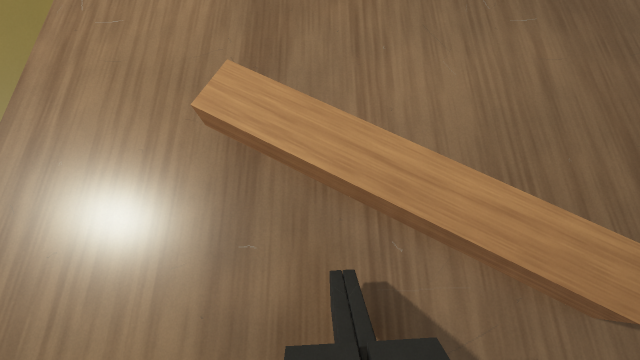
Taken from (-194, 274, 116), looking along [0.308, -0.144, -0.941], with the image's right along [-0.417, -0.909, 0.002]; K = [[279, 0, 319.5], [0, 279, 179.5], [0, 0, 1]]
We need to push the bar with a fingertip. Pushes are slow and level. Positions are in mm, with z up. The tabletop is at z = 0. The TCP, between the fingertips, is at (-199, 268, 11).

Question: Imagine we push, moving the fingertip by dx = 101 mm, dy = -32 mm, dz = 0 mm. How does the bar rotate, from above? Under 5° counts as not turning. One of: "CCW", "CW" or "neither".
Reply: CW

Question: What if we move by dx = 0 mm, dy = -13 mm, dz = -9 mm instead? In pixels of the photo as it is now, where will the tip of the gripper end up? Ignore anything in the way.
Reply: (371, 272)

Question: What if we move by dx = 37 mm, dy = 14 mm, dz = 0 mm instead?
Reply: (267, 211)
